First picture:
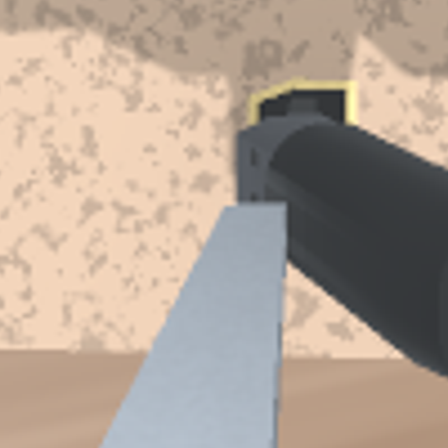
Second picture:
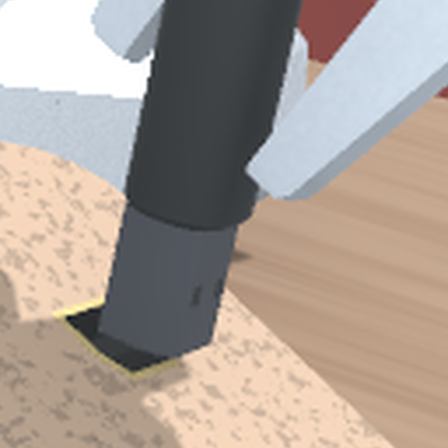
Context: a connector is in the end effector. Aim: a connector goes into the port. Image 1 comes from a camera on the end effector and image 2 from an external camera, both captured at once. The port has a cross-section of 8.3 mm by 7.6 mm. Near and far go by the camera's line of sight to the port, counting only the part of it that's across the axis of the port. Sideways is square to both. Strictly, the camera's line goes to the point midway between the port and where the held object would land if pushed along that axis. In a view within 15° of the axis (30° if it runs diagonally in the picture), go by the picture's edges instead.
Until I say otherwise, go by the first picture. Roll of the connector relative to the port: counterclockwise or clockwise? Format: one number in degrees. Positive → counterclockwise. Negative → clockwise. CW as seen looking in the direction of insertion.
2
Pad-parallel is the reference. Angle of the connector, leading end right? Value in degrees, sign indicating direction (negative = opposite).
-20
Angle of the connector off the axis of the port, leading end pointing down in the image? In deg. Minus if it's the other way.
0
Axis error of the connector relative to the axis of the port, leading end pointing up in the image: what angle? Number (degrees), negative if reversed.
0
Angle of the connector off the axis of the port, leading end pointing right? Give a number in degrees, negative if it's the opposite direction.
-20
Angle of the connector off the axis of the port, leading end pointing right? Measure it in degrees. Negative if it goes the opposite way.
-20
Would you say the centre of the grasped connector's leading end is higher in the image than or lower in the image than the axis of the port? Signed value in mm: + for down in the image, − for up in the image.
1.9
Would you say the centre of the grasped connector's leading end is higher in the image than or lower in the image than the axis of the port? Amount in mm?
1.9 mm lower
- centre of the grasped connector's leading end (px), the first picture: (275, 163)
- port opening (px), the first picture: (301, 137)
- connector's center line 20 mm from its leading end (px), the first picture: (362, 217)
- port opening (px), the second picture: (120, 337)
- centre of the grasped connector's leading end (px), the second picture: (158, 337)
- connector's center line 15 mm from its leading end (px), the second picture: (194, 174)
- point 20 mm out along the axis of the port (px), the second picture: (235, 157)
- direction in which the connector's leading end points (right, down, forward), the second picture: [-0.17, 0.89, 0.42]
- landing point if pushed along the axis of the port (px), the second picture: (150, 349)
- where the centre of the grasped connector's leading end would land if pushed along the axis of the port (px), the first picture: (276, 159)
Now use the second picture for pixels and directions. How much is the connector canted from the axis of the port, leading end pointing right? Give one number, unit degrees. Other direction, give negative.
19
